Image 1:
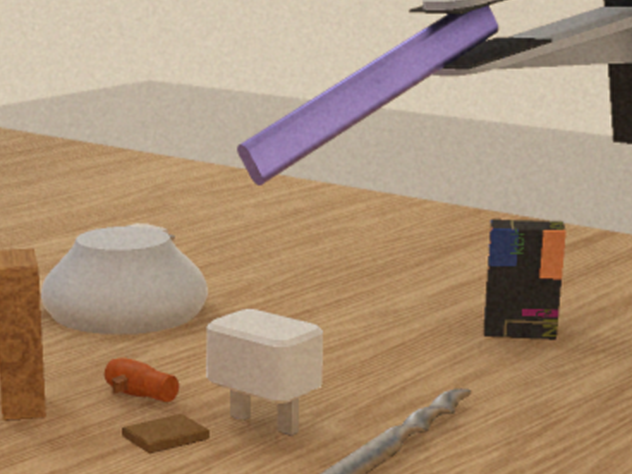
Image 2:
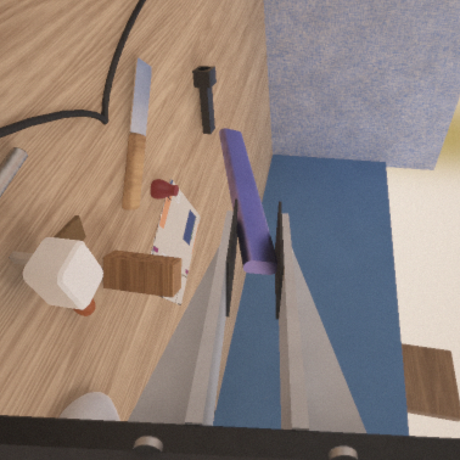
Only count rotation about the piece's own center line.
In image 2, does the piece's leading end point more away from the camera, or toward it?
away

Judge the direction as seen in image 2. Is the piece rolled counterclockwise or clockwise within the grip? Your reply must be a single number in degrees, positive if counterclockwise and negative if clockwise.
-16.4

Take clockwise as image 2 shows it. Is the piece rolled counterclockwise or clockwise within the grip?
clockwise

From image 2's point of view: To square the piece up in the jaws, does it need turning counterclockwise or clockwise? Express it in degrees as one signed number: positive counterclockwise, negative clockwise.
+16.4
